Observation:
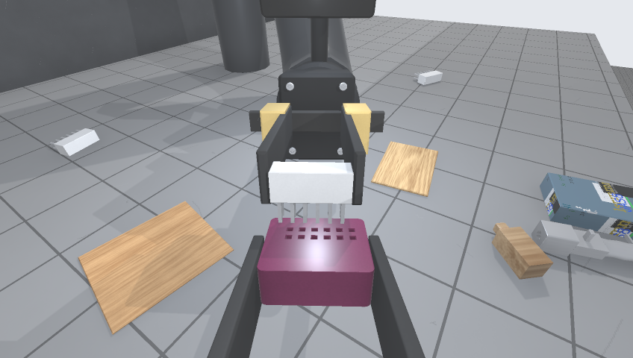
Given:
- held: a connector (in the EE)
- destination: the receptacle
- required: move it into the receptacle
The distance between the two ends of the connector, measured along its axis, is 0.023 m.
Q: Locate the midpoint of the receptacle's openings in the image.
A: [320, 233]

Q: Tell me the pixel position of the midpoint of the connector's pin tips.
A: [311, 218]

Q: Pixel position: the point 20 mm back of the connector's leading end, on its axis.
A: [311, 175]

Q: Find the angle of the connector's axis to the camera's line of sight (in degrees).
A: 57°

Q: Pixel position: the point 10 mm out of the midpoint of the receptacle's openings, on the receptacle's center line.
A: [320, 212]

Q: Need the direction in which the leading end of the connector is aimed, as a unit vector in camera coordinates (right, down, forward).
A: [0.00, 0.91, 0.42]

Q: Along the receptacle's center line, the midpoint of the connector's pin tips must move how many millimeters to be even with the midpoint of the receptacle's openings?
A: 2.6 mm

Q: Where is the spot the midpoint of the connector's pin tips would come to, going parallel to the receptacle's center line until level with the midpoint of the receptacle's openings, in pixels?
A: [311, 224]

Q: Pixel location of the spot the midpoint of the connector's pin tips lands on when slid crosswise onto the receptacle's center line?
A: [320, 227]

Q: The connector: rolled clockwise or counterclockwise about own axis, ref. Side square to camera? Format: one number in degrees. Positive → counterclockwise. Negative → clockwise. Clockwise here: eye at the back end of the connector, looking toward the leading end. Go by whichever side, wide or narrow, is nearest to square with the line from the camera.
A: -2

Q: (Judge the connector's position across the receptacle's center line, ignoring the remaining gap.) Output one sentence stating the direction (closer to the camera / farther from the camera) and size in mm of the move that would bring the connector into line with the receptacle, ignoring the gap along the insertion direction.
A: Move it 6.6 mm closer to the camera.

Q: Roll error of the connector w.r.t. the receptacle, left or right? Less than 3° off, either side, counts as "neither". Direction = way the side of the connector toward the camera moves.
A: neither

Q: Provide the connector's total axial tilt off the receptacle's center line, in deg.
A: 0°
